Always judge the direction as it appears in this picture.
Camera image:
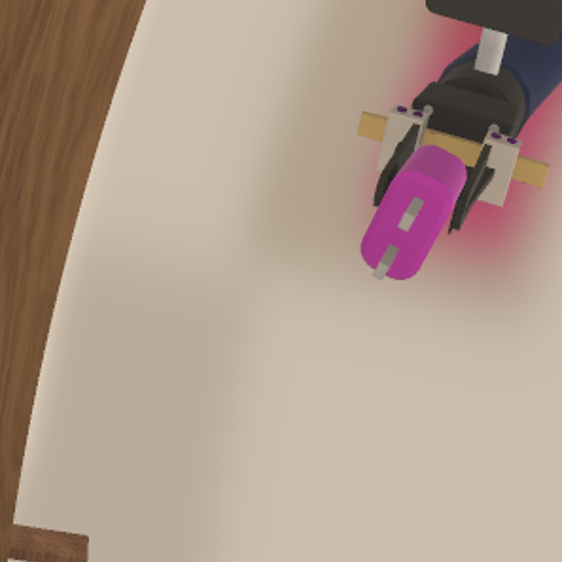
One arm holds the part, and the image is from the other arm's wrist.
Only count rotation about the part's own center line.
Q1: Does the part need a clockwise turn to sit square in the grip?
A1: no
